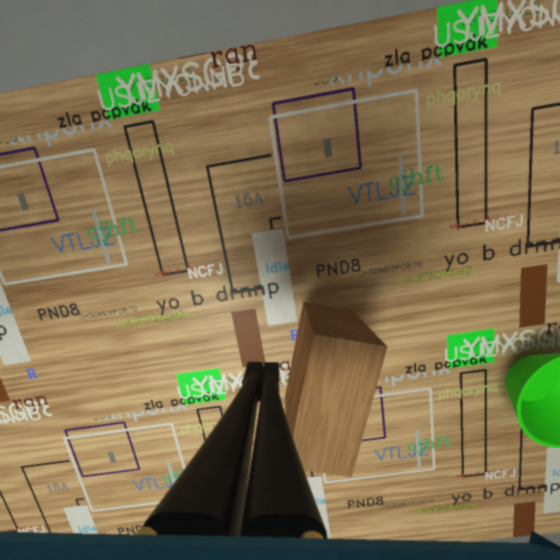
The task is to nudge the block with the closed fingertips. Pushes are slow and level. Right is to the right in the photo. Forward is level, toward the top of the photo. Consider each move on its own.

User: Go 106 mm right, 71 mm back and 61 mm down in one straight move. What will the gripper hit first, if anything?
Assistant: The block

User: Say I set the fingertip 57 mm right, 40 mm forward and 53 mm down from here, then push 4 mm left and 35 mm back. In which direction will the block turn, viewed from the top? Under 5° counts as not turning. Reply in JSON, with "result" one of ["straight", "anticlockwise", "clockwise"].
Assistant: {"result": "straight"}

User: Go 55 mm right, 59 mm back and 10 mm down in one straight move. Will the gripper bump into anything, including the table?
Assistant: No.

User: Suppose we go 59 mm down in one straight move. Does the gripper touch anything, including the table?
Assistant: No

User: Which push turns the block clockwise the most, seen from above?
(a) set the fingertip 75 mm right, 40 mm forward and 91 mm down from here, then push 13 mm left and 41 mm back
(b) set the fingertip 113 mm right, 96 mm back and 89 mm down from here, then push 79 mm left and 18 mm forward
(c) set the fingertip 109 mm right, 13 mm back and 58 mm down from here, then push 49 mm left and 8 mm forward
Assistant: (b)

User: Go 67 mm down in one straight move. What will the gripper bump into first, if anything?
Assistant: Nothing
